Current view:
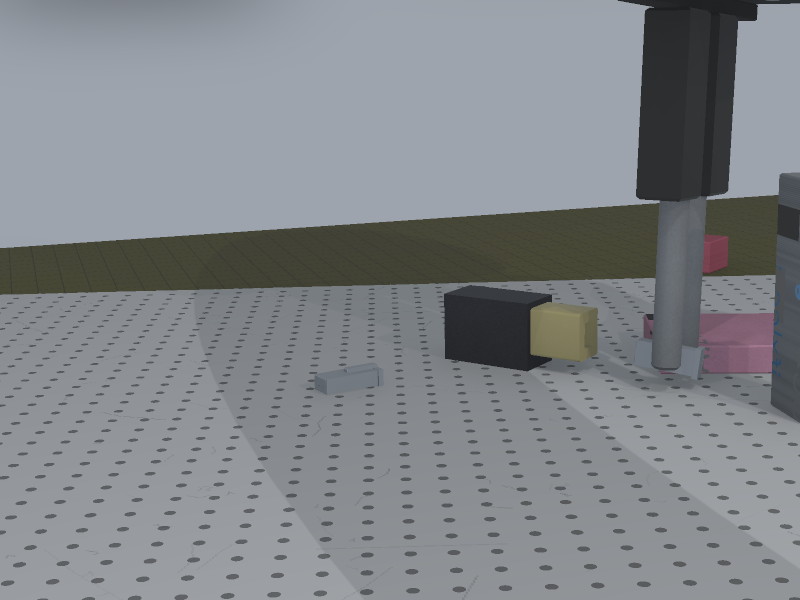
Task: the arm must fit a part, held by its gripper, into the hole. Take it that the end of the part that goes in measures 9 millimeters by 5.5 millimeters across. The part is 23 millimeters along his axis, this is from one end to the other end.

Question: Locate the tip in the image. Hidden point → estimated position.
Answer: (636, 351)

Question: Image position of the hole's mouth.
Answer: (588, 334)

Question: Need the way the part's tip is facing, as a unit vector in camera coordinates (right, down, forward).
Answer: [-0.90, -0.17, 0.40]

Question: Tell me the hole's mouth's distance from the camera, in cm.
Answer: 48.5 cm

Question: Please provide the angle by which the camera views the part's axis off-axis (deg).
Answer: 76.8

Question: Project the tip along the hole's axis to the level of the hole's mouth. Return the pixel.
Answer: (584, 343)

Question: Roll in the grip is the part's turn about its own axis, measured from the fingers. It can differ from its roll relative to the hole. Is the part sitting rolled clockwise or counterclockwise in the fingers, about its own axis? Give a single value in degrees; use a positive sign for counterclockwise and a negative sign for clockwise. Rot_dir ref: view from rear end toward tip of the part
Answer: -0.2

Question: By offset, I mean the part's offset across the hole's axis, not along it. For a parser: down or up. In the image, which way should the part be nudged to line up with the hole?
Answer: up

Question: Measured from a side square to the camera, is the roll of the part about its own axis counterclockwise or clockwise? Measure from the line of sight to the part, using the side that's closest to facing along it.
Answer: counterclockwise

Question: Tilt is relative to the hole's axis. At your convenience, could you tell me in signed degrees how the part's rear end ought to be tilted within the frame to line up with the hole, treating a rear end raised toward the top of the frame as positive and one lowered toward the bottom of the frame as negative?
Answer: +3.2°

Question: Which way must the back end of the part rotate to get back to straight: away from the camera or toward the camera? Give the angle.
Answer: Toward the camera, 10.9°
